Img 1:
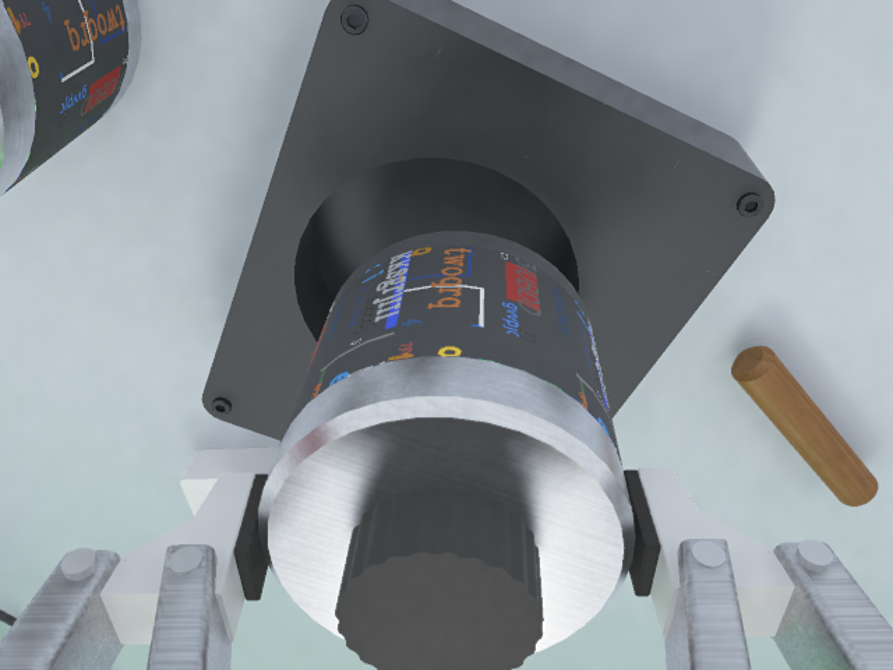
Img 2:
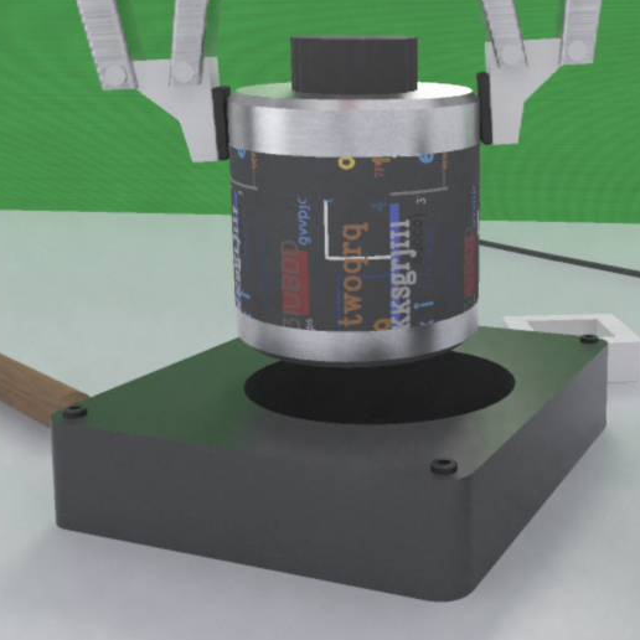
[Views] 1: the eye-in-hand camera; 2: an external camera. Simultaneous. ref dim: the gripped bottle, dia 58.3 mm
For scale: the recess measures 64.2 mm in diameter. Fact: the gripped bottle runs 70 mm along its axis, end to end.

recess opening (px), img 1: (435, 293)
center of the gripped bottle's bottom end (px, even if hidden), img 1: (458, 349)
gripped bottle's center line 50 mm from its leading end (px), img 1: (446, 516)
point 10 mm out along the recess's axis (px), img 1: (432, 317)
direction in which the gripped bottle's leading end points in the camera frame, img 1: [0.05, -0.53, 0.85]
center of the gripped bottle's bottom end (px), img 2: (358, 330)
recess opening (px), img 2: (381, 380)
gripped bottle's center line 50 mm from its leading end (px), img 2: (355, 126)
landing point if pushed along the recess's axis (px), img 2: (359, 371)
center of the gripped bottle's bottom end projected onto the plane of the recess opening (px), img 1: (460, 322)

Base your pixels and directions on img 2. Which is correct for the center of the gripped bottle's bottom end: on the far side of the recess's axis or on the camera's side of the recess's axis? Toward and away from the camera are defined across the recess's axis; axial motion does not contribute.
far side

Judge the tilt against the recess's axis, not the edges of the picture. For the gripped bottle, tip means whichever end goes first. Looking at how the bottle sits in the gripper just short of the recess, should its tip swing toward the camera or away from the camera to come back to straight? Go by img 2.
Its tip should swing 3° toward the camera.

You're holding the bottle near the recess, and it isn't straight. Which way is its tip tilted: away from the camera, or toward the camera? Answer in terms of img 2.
away
